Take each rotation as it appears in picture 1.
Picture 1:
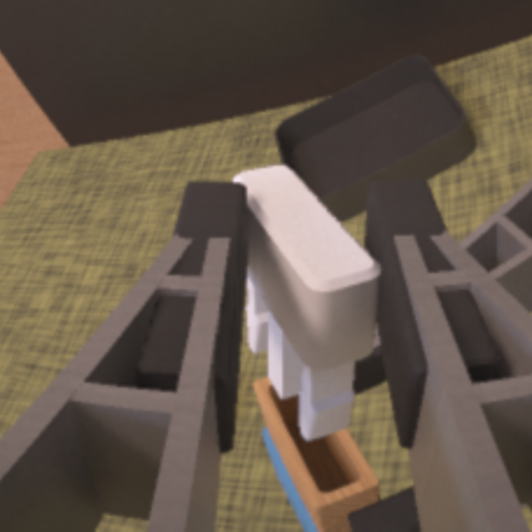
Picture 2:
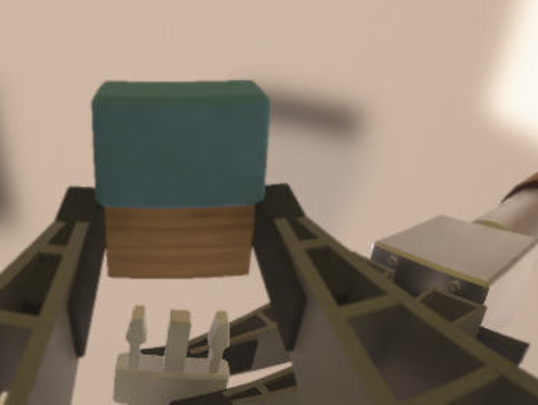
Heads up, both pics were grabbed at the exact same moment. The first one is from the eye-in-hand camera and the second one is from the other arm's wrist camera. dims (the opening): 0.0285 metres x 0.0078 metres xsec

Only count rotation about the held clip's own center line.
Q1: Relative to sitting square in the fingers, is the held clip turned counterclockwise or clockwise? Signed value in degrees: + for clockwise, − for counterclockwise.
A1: -22
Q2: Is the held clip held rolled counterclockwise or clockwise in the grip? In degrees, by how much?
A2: 22° counterclockwise
